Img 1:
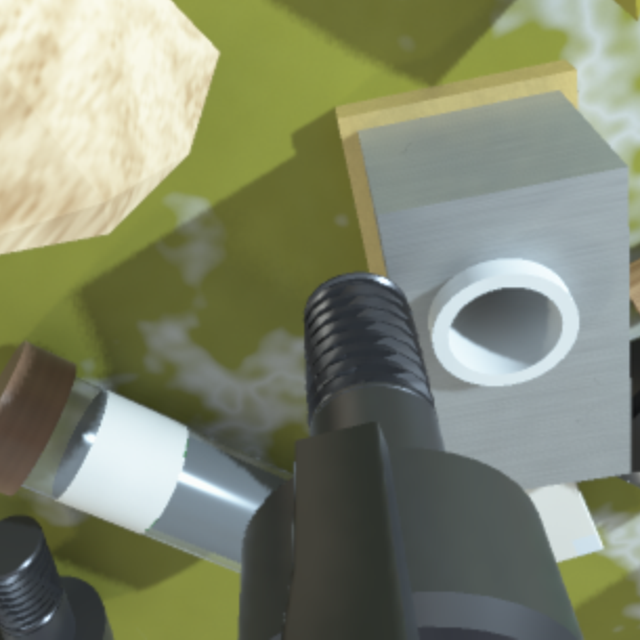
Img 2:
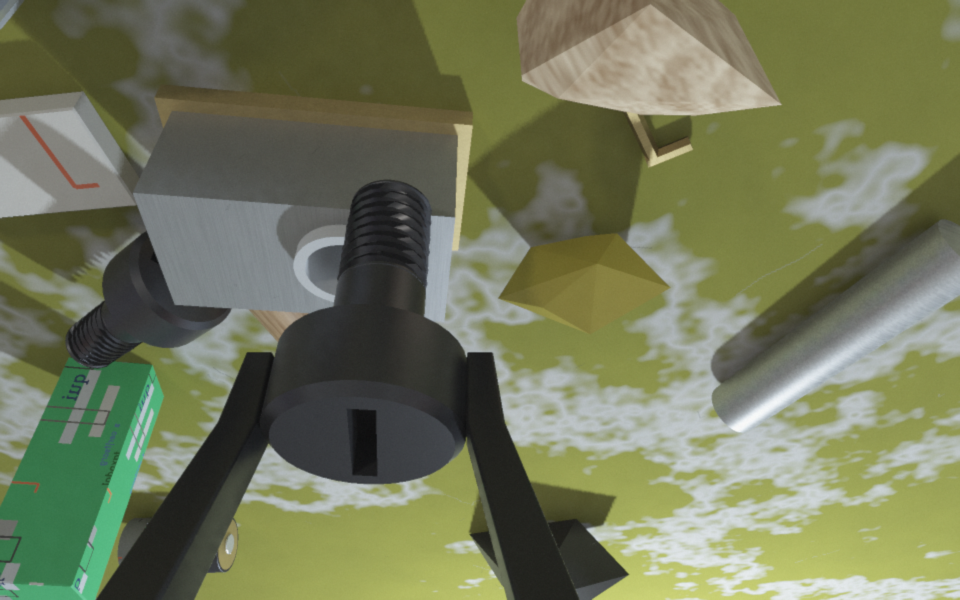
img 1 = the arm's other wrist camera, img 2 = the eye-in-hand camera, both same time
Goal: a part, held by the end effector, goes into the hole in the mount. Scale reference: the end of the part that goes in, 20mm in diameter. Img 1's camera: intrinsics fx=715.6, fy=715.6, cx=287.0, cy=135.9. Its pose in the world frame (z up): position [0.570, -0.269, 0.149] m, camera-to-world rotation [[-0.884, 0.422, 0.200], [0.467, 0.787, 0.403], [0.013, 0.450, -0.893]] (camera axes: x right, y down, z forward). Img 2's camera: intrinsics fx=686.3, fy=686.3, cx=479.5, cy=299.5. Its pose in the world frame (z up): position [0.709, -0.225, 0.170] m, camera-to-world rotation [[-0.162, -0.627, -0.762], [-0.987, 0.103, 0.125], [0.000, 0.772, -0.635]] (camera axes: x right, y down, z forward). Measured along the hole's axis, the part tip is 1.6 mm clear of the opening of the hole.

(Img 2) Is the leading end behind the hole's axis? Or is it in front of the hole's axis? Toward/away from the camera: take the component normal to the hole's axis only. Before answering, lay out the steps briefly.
Img 2: leading end at (391,208), hole at (345,272)
Img 1: leading end at (356,312), hole at (505,332)
Let g be the gap along the axis, d the offset away from img 2's camera, and s the offset to the right in img 2
s ≈ 9.3 mm
In img 2 it looks -17.2 mm out along the axis: 0.76 g + 0.65 d - 0.02 s = -17.2
In img 1 it looks -23.5 mm across the axis (right is positive): 0.95 d + 0.32 s = -23.5
Solving: g = 1.4 mm, d = -27.9 mm
=> in front

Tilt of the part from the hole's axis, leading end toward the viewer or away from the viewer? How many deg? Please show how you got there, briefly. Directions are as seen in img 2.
If it were straight, the part would be seen about 43° from end-on
It's seen about 43° from end-on
Its back end leans 43 - 43 = 0°
=> 0°
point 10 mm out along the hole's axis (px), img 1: (521,371)
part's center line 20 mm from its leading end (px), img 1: (368,397)
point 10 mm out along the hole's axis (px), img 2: (340,300)
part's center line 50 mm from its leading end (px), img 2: (370,383)
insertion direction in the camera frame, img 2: [0.00, -0.77, 0.64]
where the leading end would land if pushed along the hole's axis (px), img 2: (392,204)
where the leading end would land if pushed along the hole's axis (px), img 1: (355,306)
